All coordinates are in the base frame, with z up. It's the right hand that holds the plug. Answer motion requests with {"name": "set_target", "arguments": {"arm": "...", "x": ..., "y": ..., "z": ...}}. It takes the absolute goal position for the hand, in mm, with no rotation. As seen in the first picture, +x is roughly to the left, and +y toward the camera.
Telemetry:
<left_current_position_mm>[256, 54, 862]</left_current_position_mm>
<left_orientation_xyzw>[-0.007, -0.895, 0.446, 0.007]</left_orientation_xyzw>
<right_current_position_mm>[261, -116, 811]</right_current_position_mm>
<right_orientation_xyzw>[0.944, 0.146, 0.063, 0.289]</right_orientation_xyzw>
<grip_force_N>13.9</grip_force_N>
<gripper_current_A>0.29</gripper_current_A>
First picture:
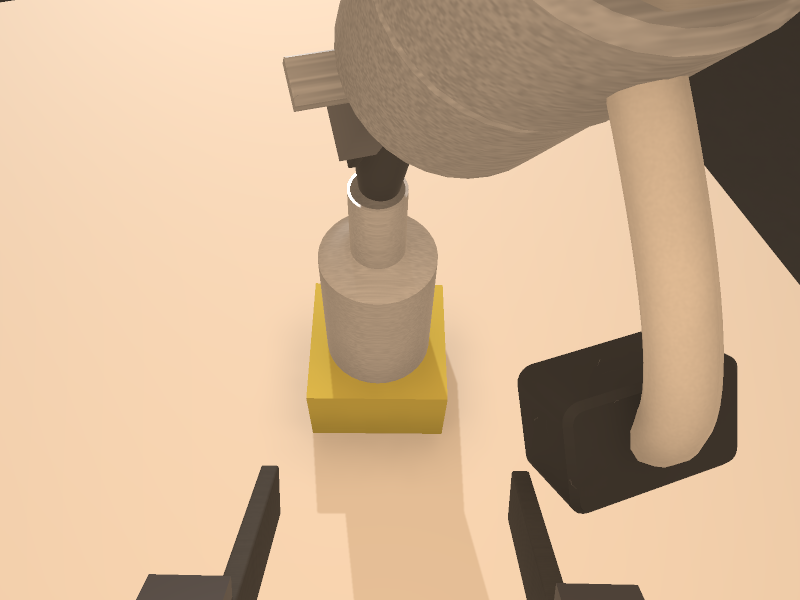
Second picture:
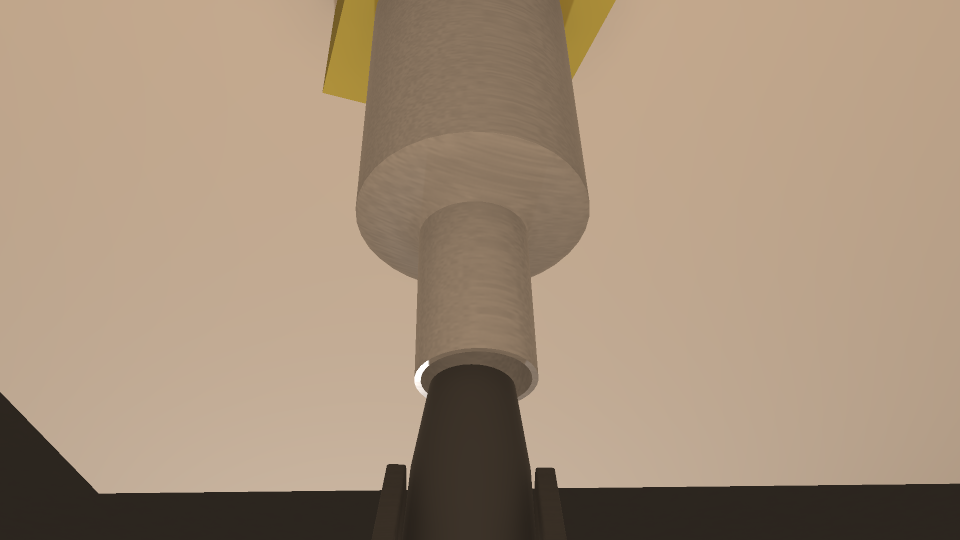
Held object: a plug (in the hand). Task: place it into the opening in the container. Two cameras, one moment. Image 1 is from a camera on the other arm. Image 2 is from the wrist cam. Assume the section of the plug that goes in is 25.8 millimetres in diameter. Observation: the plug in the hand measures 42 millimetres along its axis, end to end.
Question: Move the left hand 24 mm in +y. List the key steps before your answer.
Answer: Now at [256, 54, 862]
Move by [0, 24, 0]
x: 256 + 0 = 256
y: 54 + 24 = 78
z: 862 + 0 = 862
Final answer: {"name": "set_target", "arguments": {"arm": "left", "x": 256, "y": 78, "z": 862}}
